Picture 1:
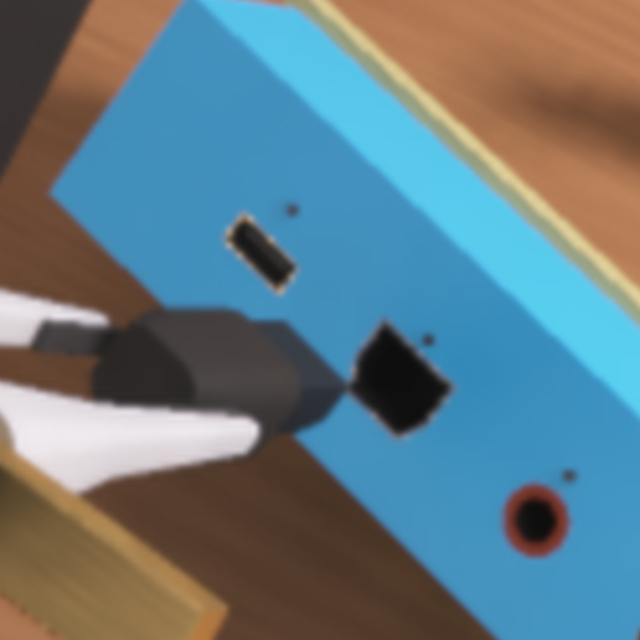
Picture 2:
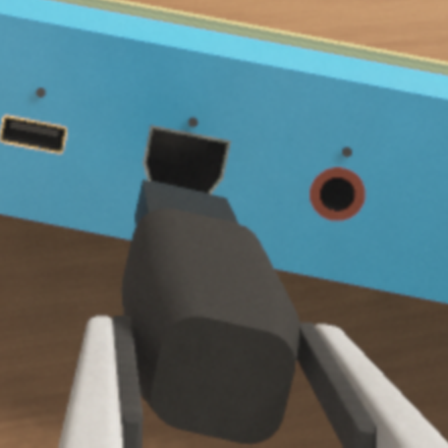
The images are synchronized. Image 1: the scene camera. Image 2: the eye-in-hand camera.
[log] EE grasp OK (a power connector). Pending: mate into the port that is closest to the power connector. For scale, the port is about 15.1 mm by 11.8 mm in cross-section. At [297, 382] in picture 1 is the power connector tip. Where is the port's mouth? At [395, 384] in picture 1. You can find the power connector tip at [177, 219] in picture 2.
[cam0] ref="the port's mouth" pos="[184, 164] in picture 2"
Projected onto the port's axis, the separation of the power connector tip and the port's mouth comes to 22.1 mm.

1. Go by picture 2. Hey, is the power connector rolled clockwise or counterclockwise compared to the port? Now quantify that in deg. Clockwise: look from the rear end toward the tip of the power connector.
clockwise, 1.3°
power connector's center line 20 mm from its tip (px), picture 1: [225, 384]
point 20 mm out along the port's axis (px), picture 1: [330, 386]
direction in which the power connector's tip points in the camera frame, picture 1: [0.45, -0.03, 0.89]
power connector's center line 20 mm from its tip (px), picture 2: [194, 280]
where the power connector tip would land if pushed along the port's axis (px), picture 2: [163, 171]
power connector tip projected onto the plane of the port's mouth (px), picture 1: [370, 379]
